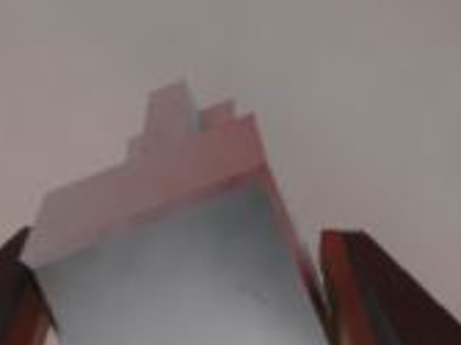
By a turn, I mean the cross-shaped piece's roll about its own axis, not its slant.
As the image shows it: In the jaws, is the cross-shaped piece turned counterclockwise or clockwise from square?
Counterclockwise
